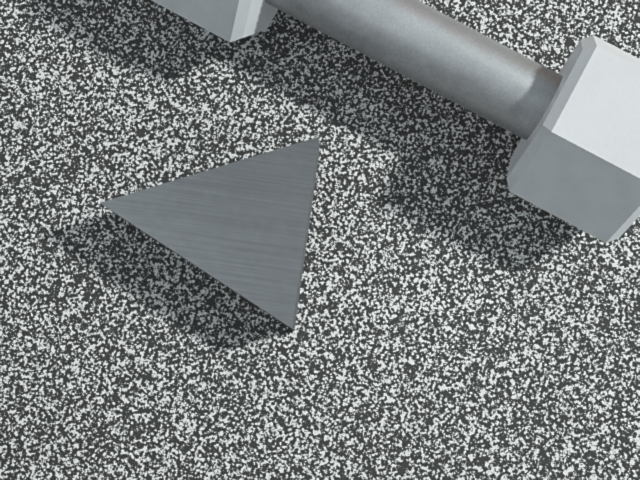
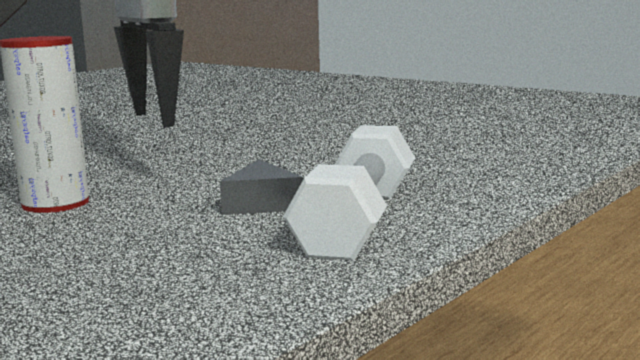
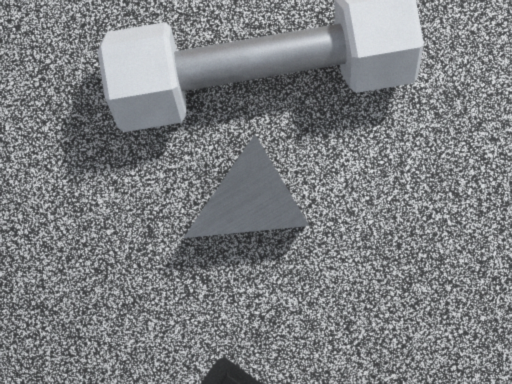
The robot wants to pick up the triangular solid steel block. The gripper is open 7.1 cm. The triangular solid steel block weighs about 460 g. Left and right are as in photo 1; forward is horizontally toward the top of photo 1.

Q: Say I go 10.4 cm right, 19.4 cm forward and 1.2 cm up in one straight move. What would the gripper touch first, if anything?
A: Nothing
